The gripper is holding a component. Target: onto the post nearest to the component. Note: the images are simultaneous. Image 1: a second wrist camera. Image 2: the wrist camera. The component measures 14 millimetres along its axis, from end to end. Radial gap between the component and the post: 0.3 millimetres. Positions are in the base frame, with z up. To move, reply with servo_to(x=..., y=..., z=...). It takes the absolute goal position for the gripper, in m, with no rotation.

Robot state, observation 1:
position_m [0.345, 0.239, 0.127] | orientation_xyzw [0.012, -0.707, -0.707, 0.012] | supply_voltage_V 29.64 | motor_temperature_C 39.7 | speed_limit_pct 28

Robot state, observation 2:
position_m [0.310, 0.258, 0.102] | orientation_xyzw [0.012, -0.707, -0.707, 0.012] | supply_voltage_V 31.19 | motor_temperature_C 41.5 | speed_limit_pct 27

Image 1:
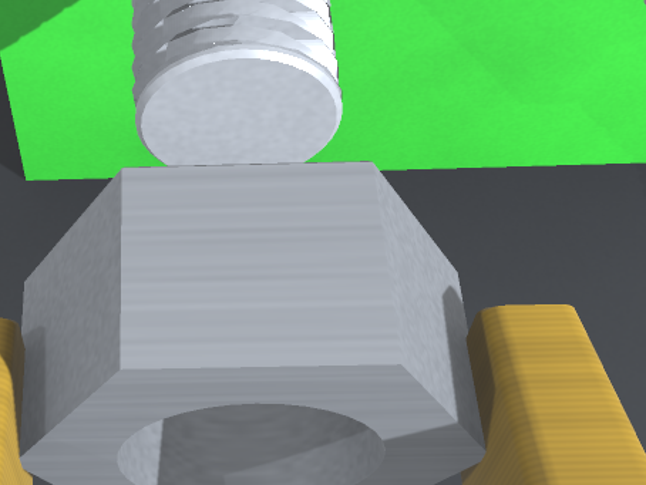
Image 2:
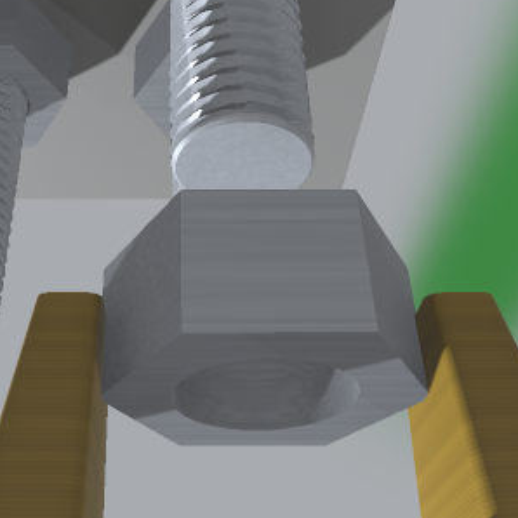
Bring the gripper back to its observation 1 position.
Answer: servo_to(x=0.345, y=0.239, z=0.127)
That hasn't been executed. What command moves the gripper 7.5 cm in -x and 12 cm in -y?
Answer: servo_to(x=0.235, y=0.138, z=0.102)
